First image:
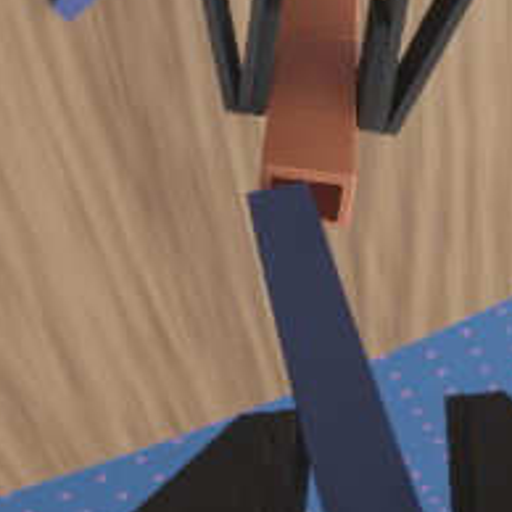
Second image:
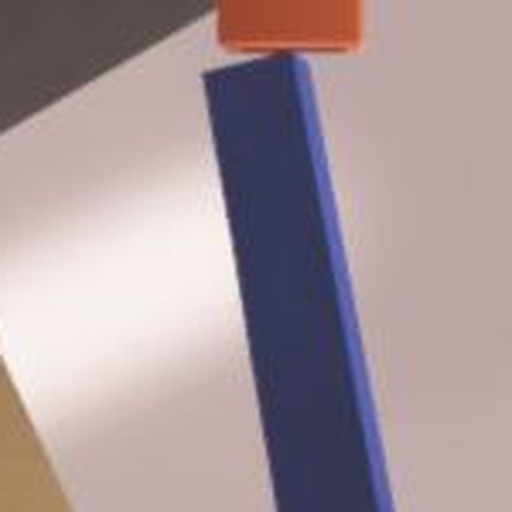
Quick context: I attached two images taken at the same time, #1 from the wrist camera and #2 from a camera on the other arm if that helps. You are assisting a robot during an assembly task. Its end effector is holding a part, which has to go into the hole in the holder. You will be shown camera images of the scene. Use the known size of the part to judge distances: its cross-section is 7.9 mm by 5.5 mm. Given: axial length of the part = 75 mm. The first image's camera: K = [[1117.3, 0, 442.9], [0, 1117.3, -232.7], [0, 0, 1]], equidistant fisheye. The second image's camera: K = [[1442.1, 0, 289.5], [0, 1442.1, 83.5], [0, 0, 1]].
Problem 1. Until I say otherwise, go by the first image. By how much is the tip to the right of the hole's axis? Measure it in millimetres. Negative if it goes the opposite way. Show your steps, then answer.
Tip at (280, 205), hole at (305, 199)
Gap along the axis ≈ 1.5 mm
Pushed straight in, it lands at (281, 197)
Its miss has a component of 24.1 px to the left
Scale that way ≈ 7.93 px/mm
Offset = 24.1 / 7.93 = 3.0 mm
Final answer: -3.0

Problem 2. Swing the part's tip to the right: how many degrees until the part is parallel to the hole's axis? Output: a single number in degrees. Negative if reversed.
11

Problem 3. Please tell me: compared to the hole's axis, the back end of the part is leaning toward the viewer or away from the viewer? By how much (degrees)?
12° toward

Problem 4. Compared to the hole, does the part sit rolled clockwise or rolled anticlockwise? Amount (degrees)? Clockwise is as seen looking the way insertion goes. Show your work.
Across its tip, its midline runs from (249, 211) to (311, 199)
Matched to the hole, that would run from (248, 204) to (311, 205)
So it's rolled about 14° anticlockwise
Final answer: 14° anticlockwise

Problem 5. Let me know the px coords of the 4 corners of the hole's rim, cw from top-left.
(271, 176), (343, 184), (337, 222), (267, 213)

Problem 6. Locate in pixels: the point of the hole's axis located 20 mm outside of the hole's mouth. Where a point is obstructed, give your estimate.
(298, 315)

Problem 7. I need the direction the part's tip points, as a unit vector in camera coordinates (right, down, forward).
[-0.27, -0.16, 0.95]

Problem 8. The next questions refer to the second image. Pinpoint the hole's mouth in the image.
(291, 50)

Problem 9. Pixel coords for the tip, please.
(256, 68)

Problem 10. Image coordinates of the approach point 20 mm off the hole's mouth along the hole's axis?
(293, 289)

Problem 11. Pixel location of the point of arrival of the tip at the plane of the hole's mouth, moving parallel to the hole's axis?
(256, 50)
